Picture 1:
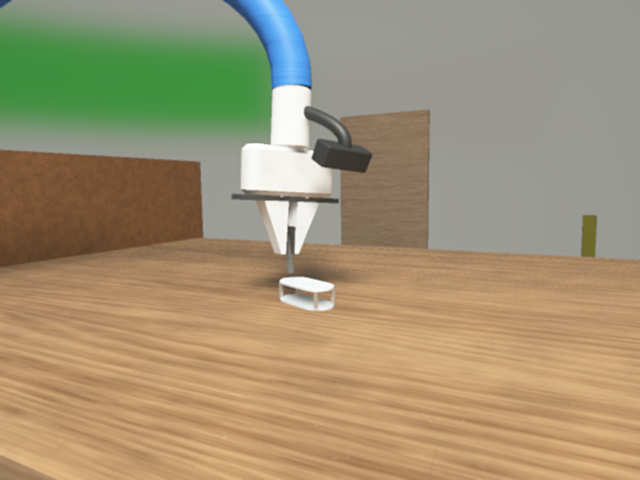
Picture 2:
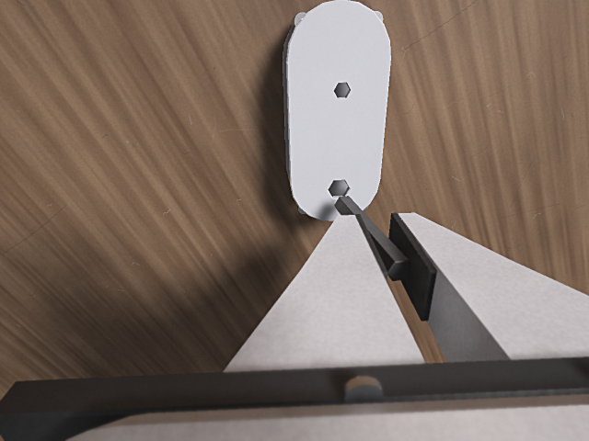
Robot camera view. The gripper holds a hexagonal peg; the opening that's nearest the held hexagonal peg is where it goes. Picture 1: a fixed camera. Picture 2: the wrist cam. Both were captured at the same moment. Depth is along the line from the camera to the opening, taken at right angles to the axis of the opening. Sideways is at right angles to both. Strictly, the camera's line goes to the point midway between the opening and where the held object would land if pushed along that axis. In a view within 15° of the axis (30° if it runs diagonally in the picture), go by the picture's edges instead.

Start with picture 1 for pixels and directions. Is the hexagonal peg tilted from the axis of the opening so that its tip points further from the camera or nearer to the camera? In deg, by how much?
3.6° further
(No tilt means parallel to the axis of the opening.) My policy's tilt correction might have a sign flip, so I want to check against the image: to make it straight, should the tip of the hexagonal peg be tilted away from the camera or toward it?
The tip should be tilted toward the camera.
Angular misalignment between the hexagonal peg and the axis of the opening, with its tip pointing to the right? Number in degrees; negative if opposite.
6.4
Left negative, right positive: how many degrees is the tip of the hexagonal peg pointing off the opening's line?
6.4°
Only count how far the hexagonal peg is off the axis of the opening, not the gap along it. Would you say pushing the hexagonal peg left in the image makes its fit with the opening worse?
Yes
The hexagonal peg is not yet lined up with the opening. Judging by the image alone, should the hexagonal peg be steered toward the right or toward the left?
Toward the right
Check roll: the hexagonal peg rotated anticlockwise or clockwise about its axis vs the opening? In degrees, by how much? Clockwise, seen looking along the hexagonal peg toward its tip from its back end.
0.2° anticlockwise
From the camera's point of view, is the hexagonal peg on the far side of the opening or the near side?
The far side
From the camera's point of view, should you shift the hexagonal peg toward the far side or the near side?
The near side
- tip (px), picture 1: [290, 273]
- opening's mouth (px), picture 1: [292, 279]
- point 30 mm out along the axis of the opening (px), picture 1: [292, 253]
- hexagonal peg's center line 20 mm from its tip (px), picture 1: [288, 255]
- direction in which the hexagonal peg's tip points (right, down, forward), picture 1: [0.12, 0.98, 0.18]
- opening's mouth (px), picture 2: [338, 189]
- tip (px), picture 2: [343, 203]
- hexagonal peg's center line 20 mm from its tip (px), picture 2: [365, 229]
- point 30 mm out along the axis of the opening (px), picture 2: [359, 225]
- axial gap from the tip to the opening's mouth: 7.4 mm
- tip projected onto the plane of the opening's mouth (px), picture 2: [339, 196]
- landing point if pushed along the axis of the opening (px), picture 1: [291, 279]
